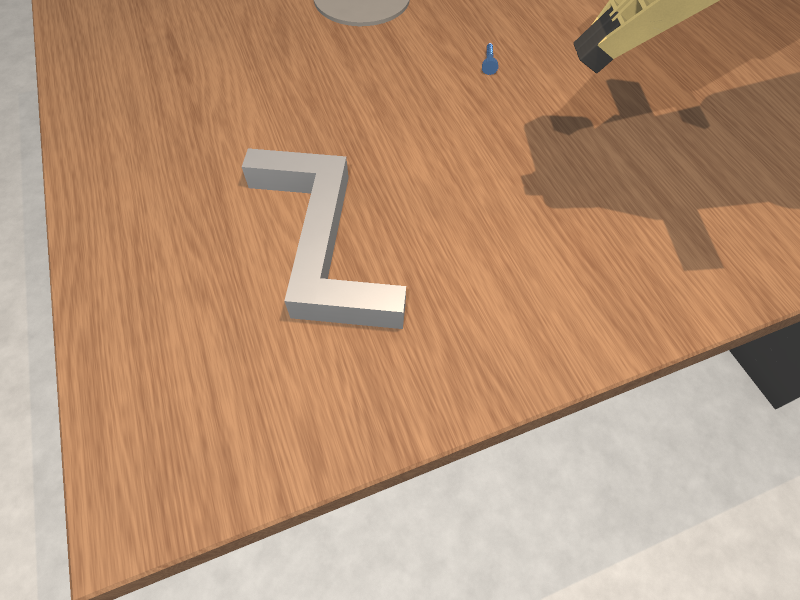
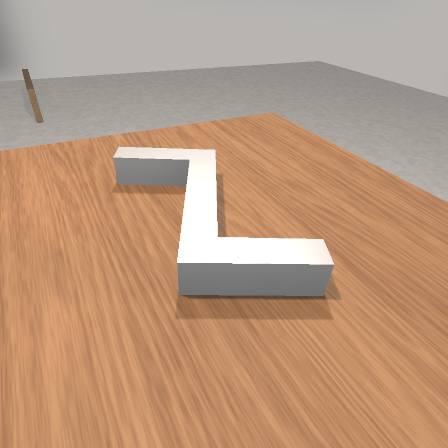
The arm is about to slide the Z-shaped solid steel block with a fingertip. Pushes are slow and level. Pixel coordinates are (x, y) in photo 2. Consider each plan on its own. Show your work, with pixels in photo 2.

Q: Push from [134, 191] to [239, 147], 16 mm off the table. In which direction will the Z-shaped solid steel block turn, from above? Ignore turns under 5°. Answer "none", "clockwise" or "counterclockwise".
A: Center of mass: [201, 206]
Looking along the push, its line passes 37 mm left of the center of mass.
Pushing on the left turns it clockwise.
Answer: clockwise

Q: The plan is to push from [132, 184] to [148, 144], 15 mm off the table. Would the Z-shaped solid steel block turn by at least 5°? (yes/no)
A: Center of mass: [201, 206]
Looking along the push, its line passes 47 mm left of the center of mass.
Pushing on the left turns it clockwise.
Answer: yes

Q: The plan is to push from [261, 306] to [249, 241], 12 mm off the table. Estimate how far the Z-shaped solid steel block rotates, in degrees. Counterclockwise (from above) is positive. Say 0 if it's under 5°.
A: Center of mass: [201, 206]
Looking along the push, its line passes 27 mm right of the center of mass.
Pushing on the right turns it counterclockwise.
Answer: 6
